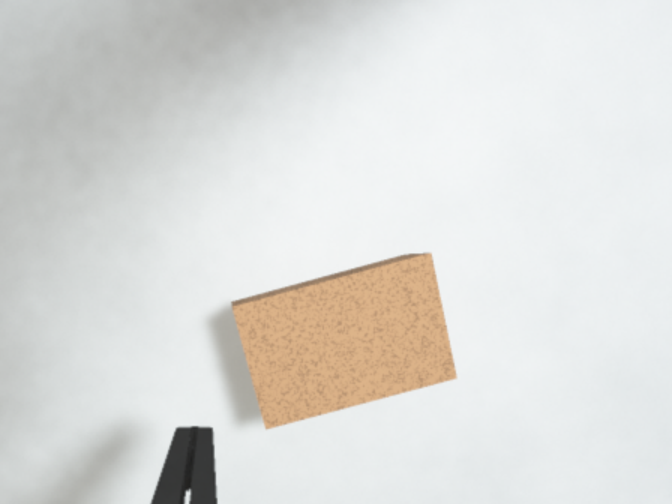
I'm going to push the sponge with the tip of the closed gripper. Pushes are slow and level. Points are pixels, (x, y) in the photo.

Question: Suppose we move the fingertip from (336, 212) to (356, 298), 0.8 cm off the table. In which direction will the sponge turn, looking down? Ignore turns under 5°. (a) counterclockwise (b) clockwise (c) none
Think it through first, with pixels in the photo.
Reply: In the photo, it goes mostly down.
The center of mass is at (338, 338).
The push's line passes right of the center of mass.
Pushing down, right of the center of mass, turns it clockwise.
Answer: b
